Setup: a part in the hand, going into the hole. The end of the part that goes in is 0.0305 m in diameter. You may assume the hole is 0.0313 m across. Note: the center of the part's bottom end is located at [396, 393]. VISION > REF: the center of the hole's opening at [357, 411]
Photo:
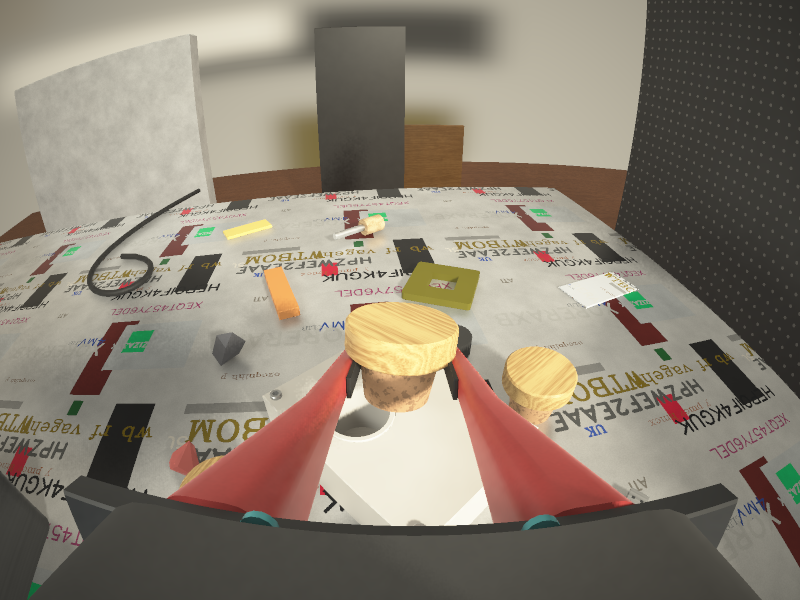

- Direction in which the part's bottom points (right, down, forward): [-0.08, 0.94, 0.33]
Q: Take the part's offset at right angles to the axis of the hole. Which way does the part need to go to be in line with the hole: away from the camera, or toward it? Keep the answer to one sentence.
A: It needs to go away from the camera.
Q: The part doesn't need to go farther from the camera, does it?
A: Yes, it does.
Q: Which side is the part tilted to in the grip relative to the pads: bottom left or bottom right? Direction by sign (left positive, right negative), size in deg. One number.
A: 4.0
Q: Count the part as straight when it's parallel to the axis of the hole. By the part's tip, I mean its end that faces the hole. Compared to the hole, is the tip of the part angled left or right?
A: Left.
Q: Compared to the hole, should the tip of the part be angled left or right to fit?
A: Right.
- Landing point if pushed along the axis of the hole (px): [396, 433]
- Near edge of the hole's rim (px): [357, 437]
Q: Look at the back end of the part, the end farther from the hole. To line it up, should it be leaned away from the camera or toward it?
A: Toward it
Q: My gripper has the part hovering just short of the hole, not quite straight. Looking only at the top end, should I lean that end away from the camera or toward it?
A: Toward the camera.
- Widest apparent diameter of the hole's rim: 65 px
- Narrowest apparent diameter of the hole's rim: 49 px
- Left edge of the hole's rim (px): [324, 412]
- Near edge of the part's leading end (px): [399, 412]
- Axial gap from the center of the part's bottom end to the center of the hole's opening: 26.1 mm
